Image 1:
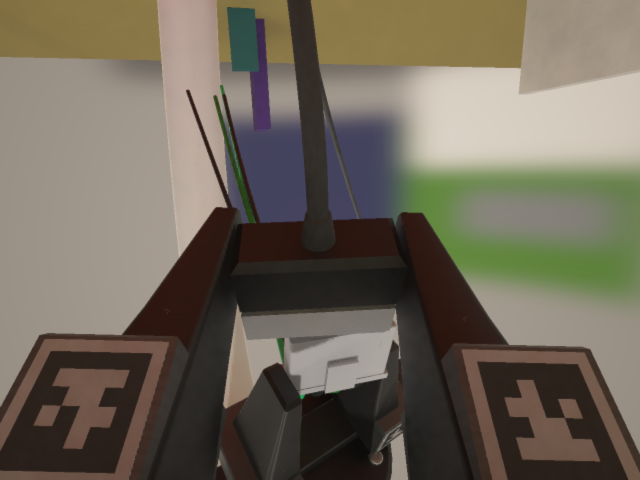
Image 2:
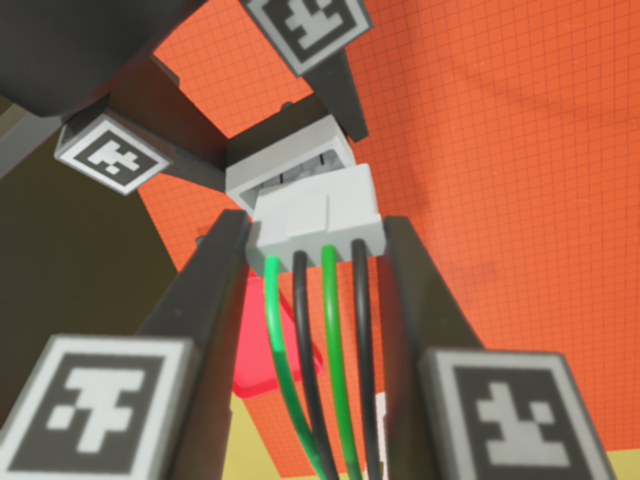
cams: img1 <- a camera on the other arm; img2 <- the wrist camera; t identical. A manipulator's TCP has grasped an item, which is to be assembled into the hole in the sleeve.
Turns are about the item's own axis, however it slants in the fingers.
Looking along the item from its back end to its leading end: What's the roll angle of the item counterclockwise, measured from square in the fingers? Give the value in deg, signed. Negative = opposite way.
19
